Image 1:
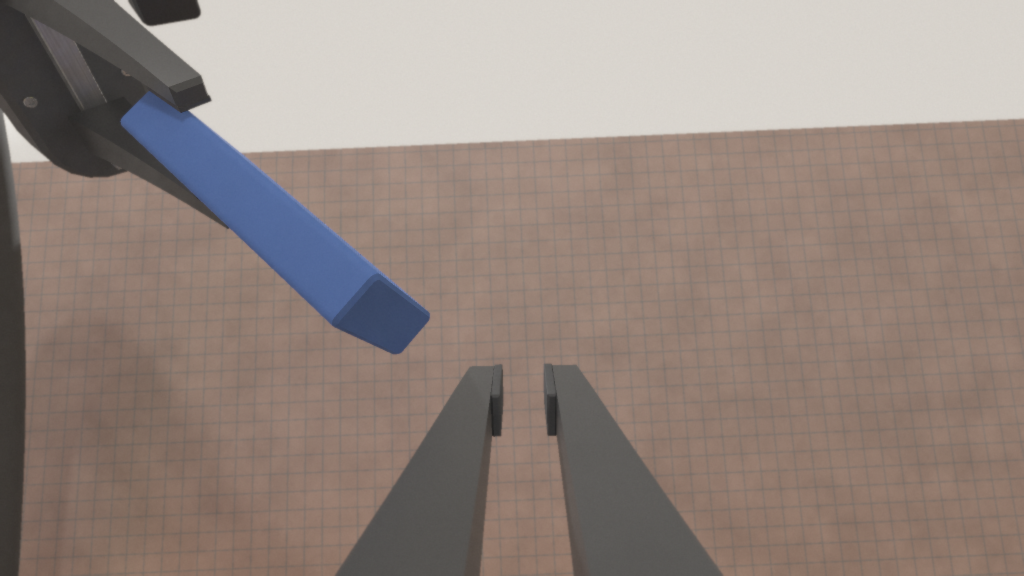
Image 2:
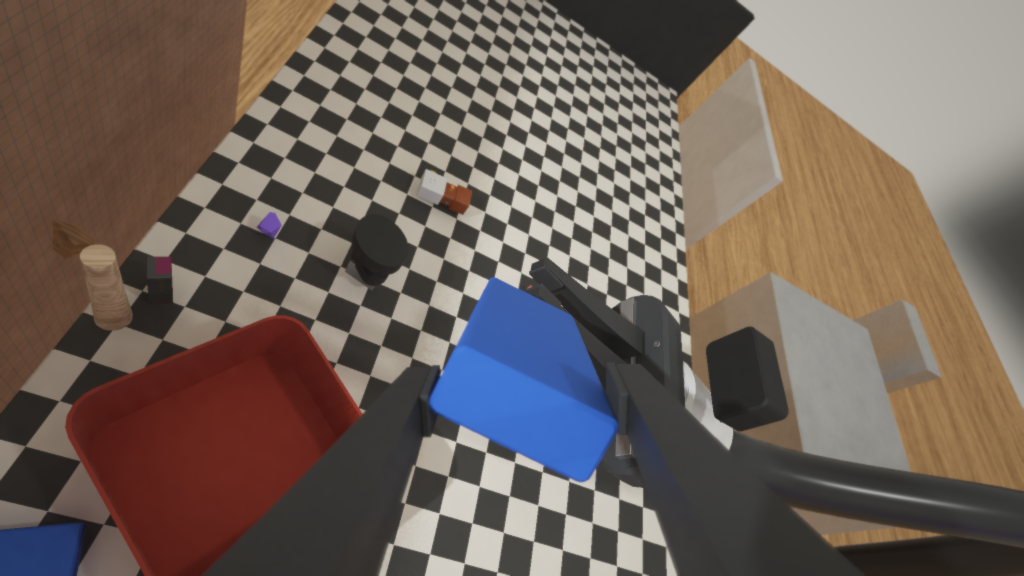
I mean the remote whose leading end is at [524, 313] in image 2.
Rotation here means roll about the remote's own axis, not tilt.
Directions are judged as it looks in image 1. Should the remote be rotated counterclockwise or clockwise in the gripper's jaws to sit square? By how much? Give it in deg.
clockwise, 28°

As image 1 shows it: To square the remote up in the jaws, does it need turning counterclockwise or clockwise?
clockwise

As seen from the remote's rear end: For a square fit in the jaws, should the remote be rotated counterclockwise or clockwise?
counterclockwise
